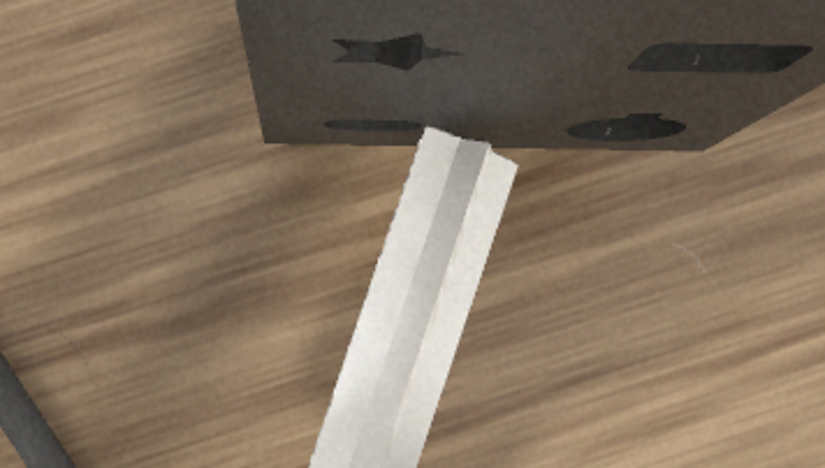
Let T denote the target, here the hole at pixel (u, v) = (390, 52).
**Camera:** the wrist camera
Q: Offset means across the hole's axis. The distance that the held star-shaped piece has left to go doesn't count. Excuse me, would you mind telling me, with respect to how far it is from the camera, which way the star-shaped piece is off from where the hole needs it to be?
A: Too far from the camera
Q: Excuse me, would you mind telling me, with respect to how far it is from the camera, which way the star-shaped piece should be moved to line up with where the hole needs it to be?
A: Nearer the camera
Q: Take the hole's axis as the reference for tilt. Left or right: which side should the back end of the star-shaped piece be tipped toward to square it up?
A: Right
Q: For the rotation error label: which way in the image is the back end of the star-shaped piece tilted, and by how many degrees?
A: Left, 18.0°
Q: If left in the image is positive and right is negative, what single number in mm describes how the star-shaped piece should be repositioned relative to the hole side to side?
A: +8.9 mm
